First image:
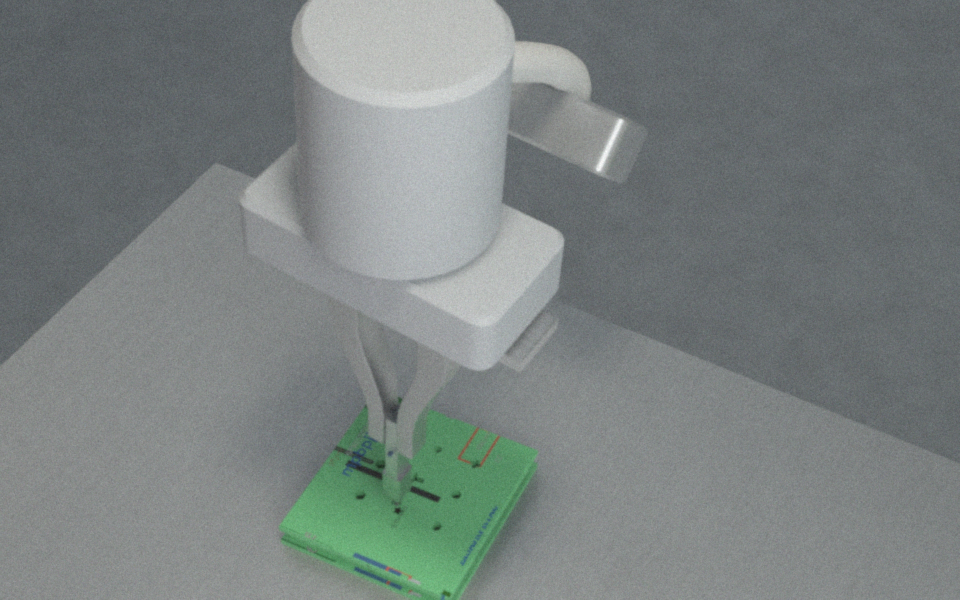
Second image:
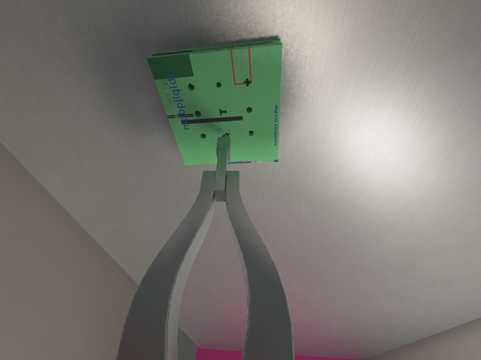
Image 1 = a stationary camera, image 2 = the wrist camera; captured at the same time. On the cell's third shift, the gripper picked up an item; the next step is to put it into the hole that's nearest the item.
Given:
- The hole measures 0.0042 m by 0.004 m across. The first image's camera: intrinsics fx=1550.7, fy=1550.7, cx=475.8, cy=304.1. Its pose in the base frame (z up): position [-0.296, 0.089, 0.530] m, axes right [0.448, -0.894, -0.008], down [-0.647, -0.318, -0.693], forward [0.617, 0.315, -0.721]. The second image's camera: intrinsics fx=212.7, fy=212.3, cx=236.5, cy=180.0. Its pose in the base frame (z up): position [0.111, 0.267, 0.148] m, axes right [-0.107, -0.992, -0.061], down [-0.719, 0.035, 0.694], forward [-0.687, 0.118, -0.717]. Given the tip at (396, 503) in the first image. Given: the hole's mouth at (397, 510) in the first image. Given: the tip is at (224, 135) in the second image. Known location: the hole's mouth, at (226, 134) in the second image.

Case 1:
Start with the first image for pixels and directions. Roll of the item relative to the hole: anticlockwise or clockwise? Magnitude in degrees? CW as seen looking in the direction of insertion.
Unclear from this view: somewhere between 12° clockwise and 20° anticlockwise. A closer look or another angle would help.
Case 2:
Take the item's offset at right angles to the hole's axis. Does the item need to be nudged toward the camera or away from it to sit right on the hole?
Toward it
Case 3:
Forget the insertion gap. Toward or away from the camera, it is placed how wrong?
Too far away from the camera
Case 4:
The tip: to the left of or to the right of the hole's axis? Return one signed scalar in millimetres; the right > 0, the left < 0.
-0.2
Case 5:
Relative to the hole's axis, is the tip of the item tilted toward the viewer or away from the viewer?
Away
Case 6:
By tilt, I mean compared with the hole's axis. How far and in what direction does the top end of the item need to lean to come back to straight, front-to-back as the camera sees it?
2° away from the camera
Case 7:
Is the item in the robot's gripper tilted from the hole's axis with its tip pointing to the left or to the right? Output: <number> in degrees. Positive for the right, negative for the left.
-3
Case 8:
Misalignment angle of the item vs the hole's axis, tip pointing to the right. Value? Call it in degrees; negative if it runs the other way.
-3
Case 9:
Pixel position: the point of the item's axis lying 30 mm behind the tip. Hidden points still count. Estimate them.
(397, 459)
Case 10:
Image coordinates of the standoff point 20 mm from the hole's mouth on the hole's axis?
(395, 480)
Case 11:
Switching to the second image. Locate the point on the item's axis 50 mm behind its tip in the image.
(221, 184)
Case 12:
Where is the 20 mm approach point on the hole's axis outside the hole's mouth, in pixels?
(223, 150)
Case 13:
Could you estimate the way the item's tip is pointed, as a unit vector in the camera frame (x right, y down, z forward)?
[0.00, -0.69, 0.72]
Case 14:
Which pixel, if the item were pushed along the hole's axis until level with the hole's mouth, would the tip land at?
(225, 133)
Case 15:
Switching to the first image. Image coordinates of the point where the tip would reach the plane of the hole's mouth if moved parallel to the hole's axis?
(397, 507)
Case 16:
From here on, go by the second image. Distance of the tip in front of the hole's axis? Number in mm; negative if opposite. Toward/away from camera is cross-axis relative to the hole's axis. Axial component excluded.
0.8
